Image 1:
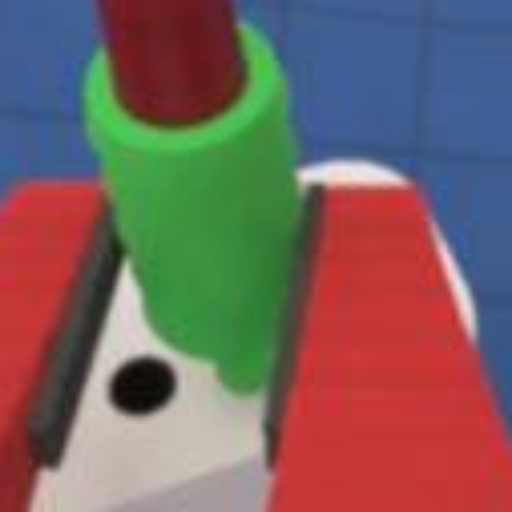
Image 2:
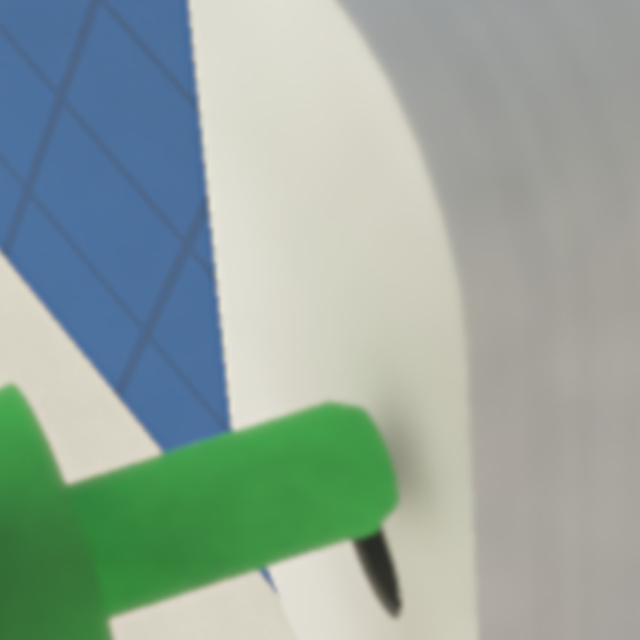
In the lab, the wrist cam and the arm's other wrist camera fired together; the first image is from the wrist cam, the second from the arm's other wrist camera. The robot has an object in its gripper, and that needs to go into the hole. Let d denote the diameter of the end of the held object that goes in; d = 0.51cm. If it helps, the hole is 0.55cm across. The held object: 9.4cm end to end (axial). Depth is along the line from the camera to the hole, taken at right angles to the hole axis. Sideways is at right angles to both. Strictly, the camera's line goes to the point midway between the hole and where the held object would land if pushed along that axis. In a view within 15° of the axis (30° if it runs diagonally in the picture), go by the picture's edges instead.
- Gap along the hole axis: 0.7 mm
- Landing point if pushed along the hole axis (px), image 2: [392, 452]
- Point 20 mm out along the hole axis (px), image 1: [95, 246]
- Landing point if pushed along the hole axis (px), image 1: [248, 379]
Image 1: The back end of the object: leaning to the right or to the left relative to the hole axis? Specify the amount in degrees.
0°
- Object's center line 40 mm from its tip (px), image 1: [175, 51]
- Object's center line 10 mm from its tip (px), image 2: [136, 535]
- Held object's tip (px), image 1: [247, 375]
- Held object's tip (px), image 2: [376, 457]
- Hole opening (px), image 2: [370, 545]
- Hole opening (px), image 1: [142, 385]
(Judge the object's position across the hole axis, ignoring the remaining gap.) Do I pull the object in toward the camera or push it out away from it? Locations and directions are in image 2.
Push it out away from the camera, 8.4 mm.
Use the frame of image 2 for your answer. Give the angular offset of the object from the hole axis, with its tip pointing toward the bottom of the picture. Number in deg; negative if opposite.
0
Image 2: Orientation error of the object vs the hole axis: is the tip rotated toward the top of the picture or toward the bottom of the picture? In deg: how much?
0°
